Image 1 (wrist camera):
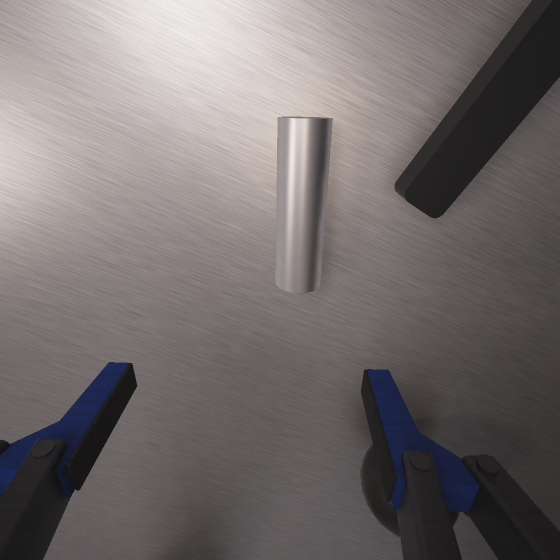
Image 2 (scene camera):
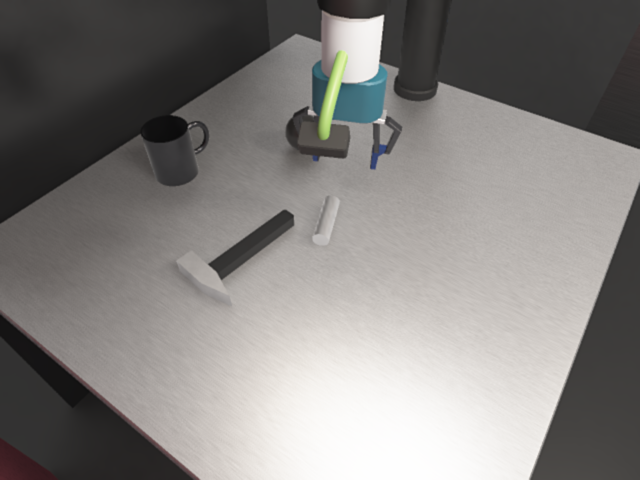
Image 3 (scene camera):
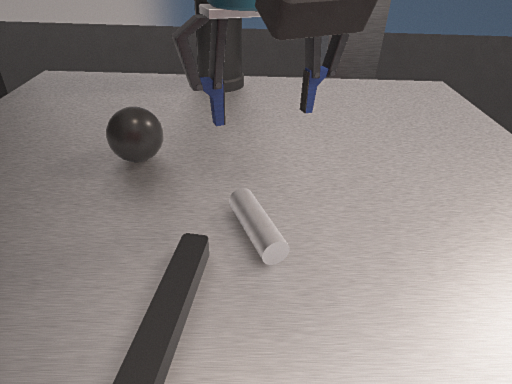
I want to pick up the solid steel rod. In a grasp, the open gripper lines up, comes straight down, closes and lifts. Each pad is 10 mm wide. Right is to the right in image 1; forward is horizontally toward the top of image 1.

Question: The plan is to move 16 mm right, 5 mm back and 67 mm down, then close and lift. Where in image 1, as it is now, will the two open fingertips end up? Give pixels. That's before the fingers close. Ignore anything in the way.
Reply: [220, 292] and [369, 295]

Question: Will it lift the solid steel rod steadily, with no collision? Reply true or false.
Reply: false

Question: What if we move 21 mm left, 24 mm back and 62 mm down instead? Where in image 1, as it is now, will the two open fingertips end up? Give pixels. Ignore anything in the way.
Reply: [150, 327] and [293, 330]

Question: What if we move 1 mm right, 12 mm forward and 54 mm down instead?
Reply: [180, 271] and [346, 274]
